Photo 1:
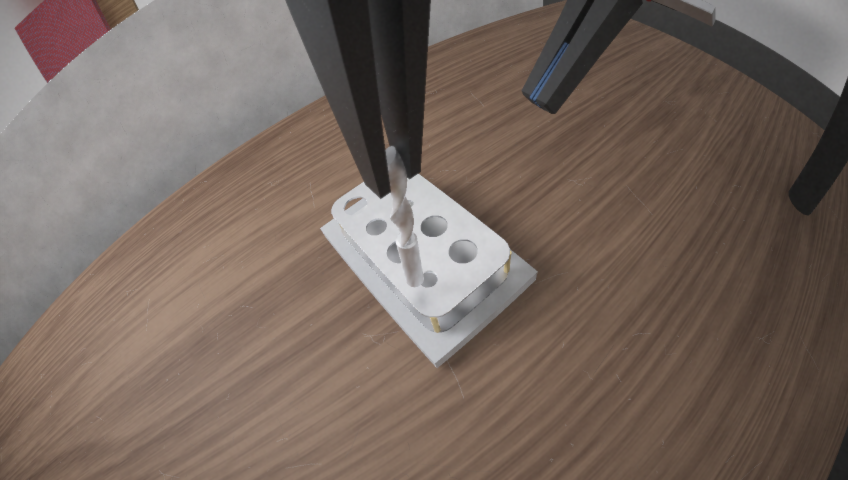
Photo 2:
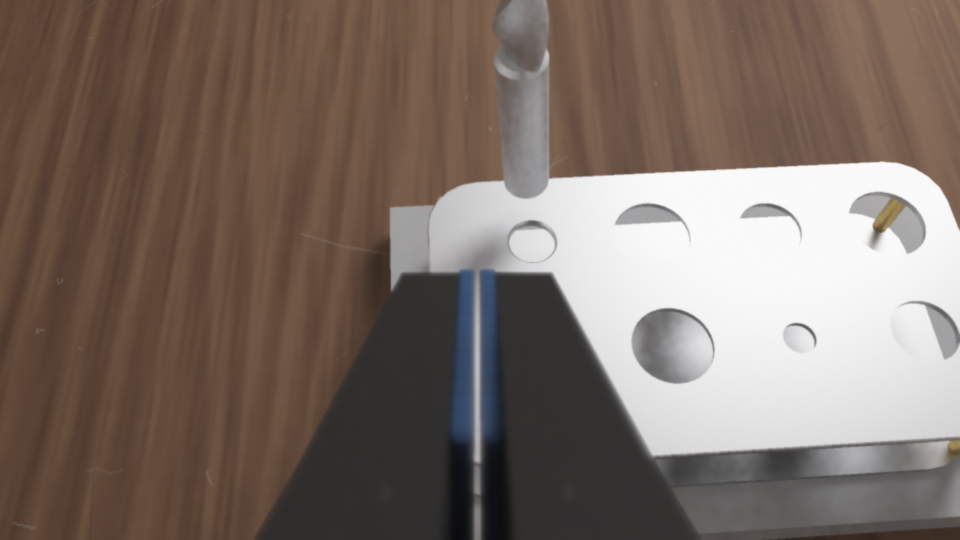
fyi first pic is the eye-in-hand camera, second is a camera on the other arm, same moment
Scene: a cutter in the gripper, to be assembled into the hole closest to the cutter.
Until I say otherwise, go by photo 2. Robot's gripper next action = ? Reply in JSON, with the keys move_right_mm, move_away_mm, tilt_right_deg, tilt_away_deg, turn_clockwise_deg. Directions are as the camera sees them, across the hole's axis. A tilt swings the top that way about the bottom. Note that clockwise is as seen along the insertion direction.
{"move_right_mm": 3.4, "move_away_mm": -10.3, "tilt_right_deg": 4, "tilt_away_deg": 3, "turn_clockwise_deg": 0}
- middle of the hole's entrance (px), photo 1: [428, 278]
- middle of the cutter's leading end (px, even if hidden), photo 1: [415, 280]
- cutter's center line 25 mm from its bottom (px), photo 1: [411, 262]
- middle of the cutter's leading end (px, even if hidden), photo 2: [526, 182]
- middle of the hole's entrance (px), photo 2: [532, 241]
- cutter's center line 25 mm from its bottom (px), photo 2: [524, 127]
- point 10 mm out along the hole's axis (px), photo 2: [534, 222]
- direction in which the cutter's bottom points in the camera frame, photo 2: [0.07, 0.46, 0.89]
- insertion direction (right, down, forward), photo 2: [-0.01, 0.49, 0.87]
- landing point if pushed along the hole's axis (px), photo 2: [523, 209]
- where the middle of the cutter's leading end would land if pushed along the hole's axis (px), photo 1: [418, 289]
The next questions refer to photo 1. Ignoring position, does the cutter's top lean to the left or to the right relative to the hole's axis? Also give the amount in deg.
3 deg right
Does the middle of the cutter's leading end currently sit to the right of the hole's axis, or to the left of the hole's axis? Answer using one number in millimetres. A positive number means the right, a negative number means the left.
-9.3
